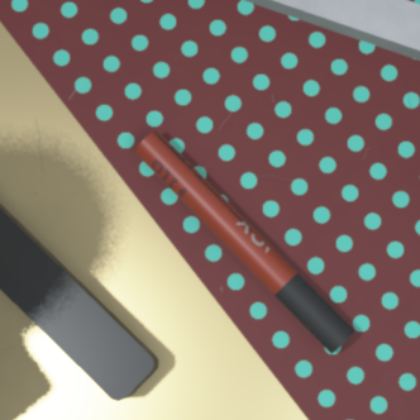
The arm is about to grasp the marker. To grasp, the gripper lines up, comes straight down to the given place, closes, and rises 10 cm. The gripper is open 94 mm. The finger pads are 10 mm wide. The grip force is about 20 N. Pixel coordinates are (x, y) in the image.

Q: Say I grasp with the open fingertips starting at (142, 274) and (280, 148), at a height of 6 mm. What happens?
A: It's held firmly, and lifts cleanly.
